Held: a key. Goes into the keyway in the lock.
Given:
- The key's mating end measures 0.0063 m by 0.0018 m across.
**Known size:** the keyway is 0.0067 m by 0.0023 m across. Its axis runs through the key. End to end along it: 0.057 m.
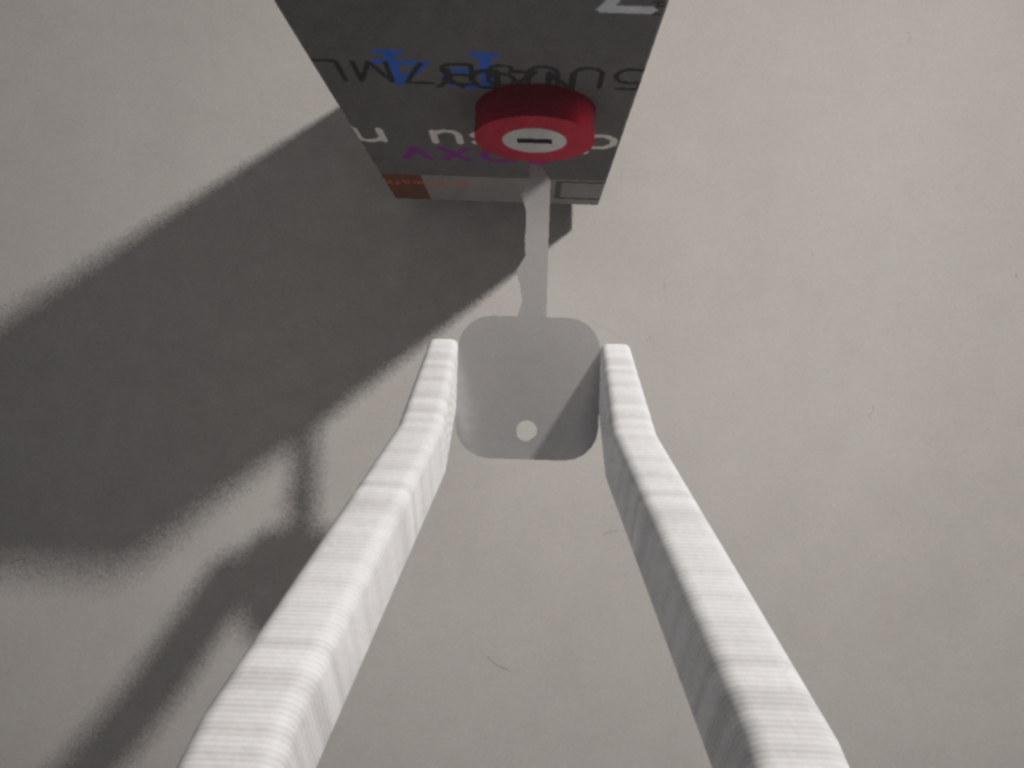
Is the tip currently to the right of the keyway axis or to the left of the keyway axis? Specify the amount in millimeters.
0 mm
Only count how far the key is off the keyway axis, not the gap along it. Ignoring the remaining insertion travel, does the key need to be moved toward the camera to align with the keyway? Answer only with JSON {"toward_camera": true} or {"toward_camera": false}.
{"toward_camera": true}
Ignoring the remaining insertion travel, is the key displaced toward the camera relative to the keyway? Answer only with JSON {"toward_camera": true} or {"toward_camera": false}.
{"toward_camera": false}
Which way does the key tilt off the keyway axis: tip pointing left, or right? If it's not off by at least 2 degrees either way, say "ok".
ok
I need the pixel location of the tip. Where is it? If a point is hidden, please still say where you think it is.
[534, 165]
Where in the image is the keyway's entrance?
[534, 140]
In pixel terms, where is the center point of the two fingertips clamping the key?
[528, 367]
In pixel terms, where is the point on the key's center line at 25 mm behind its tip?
[530, 293]
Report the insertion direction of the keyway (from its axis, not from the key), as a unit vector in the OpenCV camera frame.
[0.04, -1.00, 0.03]
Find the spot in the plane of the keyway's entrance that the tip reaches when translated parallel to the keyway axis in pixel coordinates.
[535, 147]
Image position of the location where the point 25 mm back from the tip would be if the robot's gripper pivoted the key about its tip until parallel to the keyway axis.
[529, 293]
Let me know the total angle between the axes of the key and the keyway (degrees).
2 degrees
